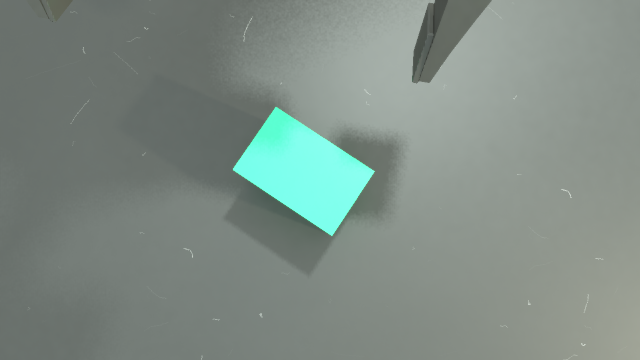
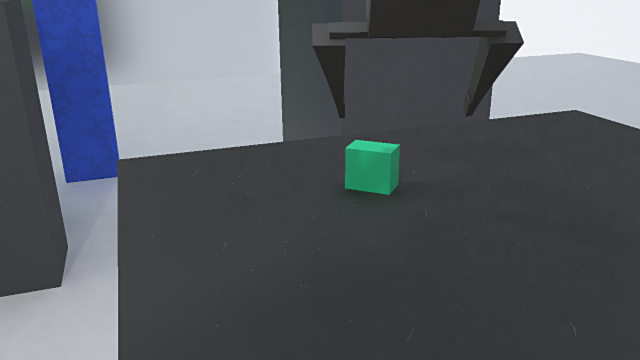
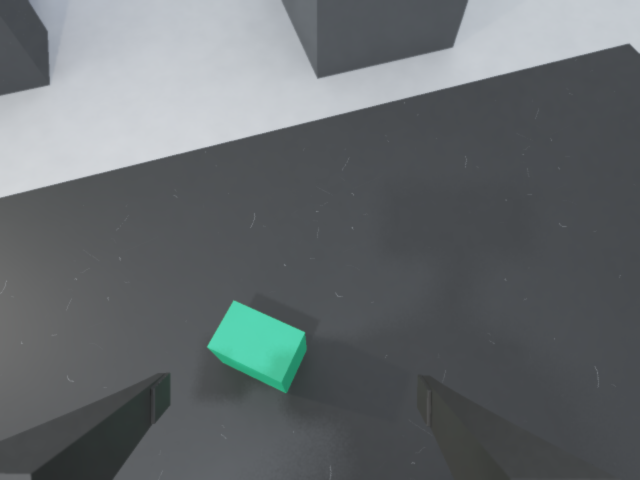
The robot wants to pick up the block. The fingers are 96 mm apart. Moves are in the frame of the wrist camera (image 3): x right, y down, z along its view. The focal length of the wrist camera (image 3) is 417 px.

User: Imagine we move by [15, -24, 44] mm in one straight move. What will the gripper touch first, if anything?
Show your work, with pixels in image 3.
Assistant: Path of the gripper's tip: [293, 389] to [328, 310]
Height above the table: 75 mm to 47 mm
Nothing is in the way.
Answer: Nothing
